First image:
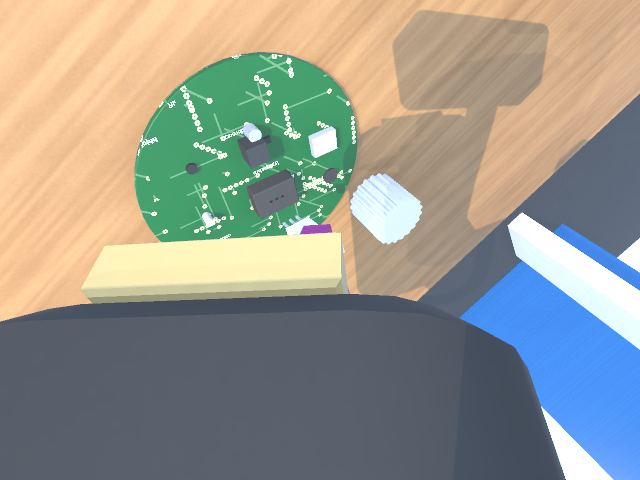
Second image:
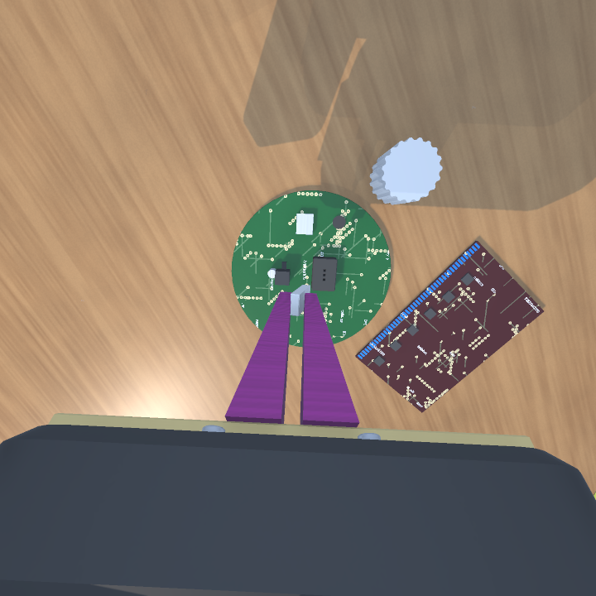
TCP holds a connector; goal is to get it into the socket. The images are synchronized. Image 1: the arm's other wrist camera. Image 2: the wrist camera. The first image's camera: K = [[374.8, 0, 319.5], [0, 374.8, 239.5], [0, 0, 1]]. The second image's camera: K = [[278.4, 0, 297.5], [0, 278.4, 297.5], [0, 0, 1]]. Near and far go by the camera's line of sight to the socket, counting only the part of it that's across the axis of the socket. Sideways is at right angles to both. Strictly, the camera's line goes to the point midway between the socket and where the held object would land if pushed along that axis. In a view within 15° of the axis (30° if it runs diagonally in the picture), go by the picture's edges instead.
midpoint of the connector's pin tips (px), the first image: (290, 219)
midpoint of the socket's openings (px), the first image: (277, 199)
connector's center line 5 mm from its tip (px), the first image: (296, 225)
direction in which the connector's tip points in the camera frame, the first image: [-0.50, -0.41, 0.76]
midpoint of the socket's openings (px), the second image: (324, 275)
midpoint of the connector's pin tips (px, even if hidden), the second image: (308, 291)
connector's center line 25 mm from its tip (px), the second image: (296, 303)
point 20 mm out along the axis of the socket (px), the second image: (327, 283)
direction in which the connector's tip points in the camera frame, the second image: [0.24, -0.21, 0.95]
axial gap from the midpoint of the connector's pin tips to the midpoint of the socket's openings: 23 mm
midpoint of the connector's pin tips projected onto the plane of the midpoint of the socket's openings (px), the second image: (307, 281)
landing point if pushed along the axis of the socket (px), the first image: (263, 186)
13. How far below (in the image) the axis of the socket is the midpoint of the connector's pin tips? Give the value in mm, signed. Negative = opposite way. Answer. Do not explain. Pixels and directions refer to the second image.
+4
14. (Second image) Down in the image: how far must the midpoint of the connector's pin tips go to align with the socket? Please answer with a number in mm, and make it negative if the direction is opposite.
-4
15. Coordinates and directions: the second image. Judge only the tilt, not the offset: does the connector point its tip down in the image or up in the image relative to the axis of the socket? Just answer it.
down
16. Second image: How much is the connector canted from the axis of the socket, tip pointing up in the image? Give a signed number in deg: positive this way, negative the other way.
-4
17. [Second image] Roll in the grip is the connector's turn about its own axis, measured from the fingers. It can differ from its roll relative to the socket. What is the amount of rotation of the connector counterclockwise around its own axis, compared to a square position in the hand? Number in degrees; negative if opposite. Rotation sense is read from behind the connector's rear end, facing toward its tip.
0
